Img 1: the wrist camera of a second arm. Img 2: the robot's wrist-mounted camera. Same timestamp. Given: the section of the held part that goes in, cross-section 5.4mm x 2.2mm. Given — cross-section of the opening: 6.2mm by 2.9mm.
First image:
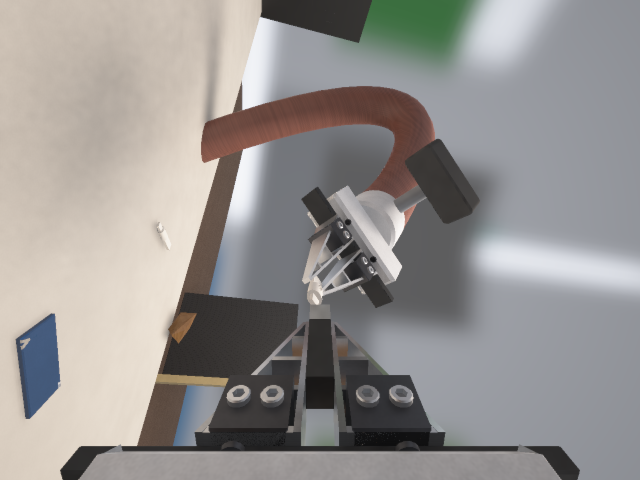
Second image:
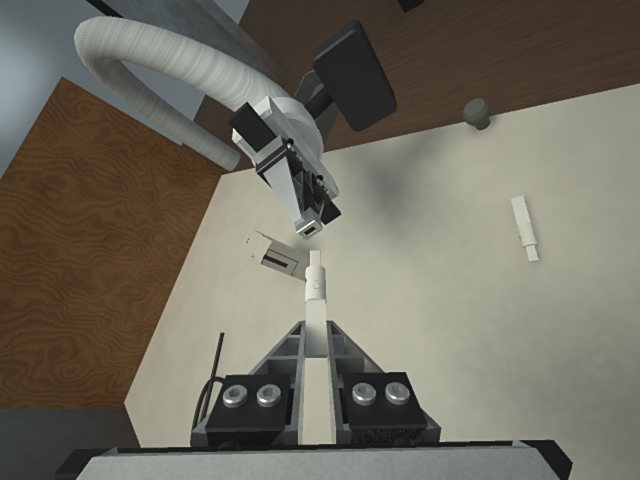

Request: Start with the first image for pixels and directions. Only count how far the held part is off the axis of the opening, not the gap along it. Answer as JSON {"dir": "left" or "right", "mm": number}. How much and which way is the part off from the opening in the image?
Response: {"dir": "left", "mm": 3.0}
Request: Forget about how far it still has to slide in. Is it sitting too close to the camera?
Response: No
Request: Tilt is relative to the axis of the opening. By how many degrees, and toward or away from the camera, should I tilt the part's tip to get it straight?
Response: 11 degrees, away from the camera.
